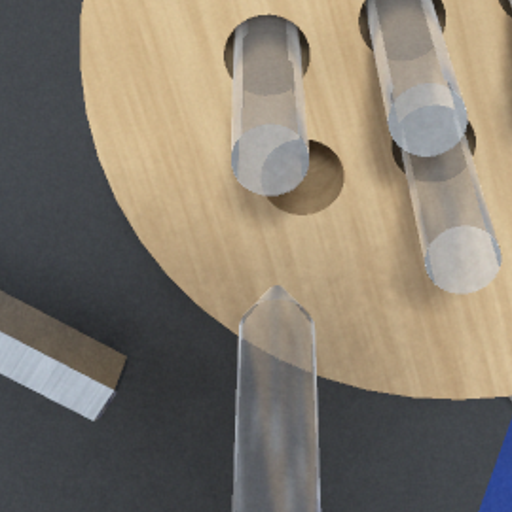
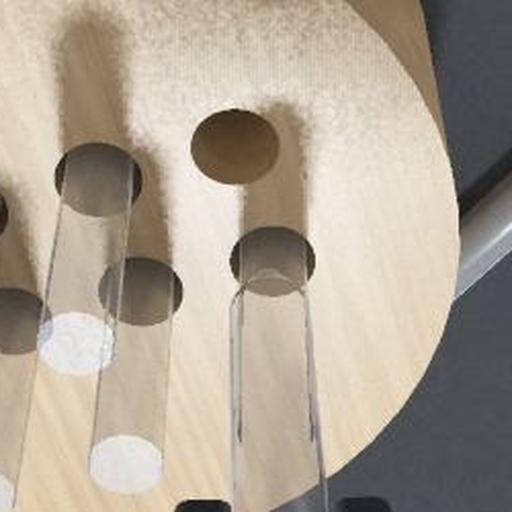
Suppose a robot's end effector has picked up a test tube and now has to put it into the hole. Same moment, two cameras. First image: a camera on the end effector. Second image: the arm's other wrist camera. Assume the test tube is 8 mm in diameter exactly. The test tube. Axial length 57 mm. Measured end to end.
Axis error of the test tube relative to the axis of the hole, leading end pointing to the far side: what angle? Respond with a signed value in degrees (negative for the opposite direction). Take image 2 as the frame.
6

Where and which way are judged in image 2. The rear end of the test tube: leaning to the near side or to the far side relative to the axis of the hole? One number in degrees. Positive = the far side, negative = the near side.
-6

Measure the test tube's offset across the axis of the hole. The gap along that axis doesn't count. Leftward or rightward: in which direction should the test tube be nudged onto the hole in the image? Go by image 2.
Leftward

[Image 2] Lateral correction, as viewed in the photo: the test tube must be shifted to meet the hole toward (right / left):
Left

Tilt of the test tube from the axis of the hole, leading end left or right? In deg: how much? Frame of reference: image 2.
1° left

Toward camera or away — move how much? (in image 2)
1.4 mm away from the camera.

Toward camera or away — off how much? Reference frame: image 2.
1.4 mm toward the camera.
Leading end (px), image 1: (277, 293)
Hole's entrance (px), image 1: (302, 177)
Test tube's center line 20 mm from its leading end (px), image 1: (276, 406)
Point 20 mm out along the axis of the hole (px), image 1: (307, 249)
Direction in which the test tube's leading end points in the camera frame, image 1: [0.02, -0.51, 0.86]
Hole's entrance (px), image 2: (235, 147)
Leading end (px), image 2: (267, 276)
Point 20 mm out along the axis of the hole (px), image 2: (233, 245)
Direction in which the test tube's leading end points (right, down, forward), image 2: [-0.02, -0.42, 0.91]
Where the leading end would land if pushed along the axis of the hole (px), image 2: (265, 137)
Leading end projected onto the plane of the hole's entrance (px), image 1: (273, 187)

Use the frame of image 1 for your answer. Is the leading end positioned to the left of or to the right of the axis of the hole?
Left

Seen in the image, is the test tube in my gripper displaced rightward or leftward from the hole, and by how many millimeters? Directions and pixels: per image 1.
Leftward, 3.6 mm
